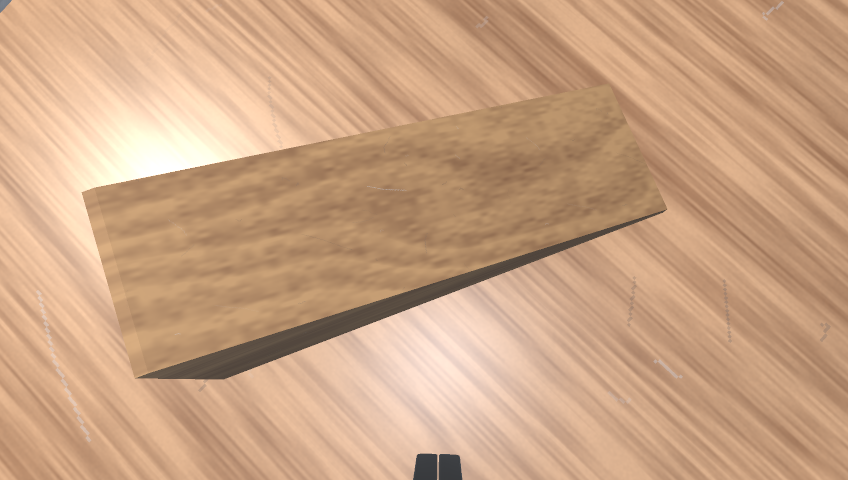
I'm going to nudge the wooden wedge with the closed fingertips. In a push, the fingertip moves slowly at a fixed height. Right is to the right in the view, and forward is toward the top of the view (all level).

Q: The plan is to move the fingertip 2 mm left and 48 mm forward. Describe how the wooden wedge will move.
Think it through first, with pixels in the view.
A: The push goes from [438, 469] to [427, 200].
In the view, it goes mostly up.
The center of mass is at [350, 238].
The push's line passes right of the center of mass.
Pushing up, right of the center of mass, turns it counterclockwise.
Answer: It slides, and turns counterclockwise by about 30° (seen from above).
